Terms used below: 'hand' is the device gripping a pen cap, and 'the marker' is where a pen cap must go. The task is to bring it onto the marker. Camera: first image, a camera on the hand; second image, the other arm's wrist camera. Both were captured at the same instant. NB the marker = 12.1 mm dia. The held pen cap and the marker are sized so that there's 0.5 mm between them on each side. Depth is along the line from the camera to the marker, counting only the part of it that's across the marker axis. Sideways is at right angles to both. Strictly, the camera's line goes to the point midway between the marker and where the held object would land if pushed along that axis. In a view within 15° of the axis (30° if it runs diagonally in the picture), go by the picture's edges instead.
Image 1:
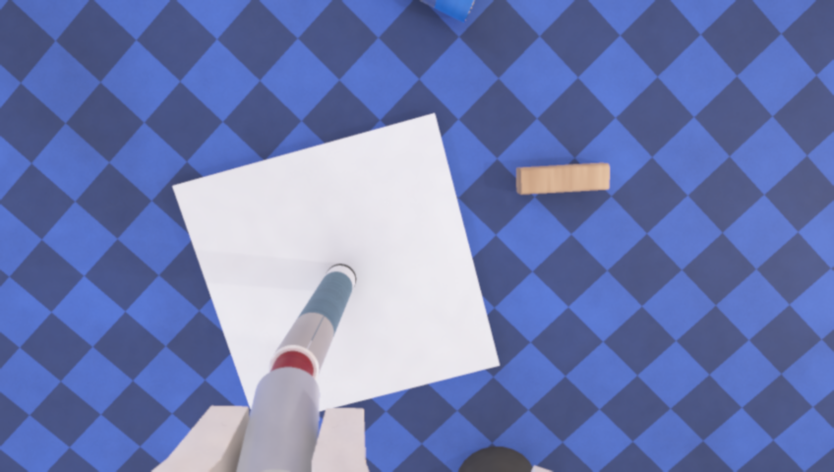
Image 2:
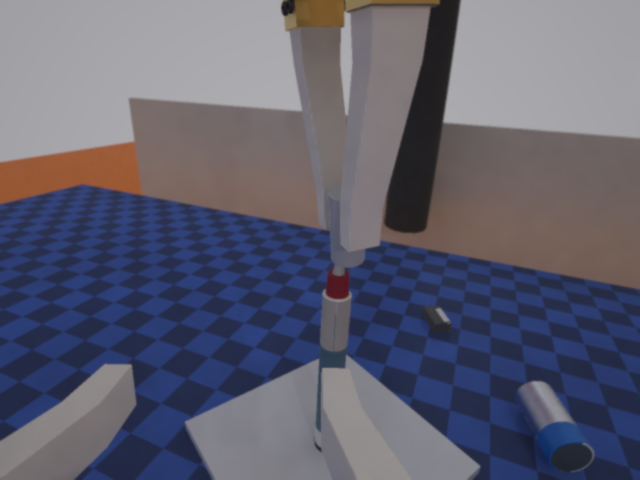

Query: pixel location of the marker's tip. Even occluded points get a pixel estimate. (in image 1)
(277, 400)
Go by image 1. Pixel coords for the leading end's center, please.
(287, 394)
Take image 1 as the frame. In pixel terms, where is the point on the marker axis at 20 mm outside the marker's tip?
(255, 443)
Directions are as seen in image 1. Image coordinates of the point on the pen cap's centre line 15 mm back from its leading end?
(282, 433)
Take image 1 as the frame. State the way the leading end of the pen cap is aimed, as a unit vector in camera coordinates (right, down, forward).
[-0.14, -0.33, 0.94]
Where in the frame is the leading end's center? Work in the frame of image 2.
(347, 257)
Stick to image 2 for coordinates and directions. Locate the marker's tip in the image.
(339, 259)
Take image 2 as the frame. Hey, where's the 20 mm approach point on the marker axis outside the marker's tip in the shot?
(342, 221)
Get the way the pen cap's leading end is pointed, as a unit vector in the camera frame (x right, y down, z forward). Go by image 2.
[0.05, 0.83, 0.55]
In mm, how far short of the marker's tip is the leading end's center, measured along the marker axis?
1.8 mm
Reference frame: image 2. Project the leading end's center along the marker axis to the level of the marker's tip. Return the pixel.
(347, 261)
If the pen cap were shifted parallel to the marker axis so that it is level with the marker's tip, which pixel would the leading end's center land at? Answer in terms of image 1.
(289, 390)
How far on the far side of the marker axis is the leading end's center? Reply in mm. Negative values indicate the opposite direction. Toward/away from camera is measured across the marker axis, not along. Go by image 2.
-1.7
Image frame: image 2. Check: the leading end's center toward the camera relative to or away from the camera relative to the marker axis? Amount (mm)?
toward, 1.7 mm
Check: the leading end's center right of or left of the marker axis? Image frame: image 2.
right
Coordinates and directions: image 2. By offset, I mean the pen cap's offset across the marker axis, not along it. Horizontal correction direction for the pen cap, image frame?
left
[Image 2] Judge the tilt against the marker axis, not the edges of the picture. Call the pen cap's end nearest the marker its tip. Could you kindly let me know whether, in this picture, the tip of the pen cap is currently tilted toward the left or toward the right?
The tip is tilted toward the right.
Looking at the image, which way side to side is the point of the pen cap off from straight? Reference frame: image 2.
Right
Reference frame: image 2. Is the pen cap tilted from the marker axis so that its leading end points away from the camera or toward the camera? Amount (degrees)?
away, 11.2°
